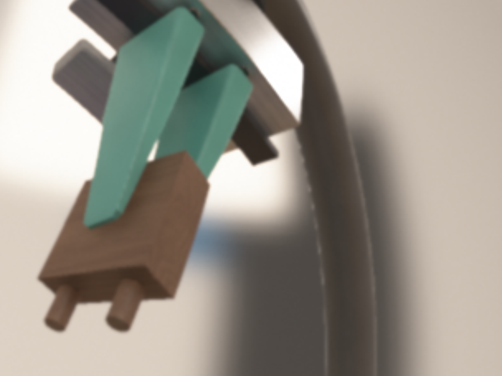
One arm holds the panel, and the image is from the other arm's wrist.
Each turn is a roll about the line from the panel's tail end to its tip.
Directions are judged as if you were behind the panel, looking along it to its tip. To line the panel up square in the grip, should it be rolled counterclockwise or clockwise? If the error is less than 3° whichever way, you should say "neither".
clockwise
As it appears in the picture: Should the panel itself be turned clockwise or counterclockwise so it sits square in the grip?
counterclockwise
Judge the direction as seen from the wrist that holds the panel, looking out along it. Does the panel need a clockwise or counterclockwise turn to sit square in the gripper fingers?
clockwise
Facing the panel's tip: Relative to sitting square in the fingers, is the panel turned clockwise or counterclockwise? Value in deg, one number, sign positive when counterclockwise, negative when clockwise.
-7
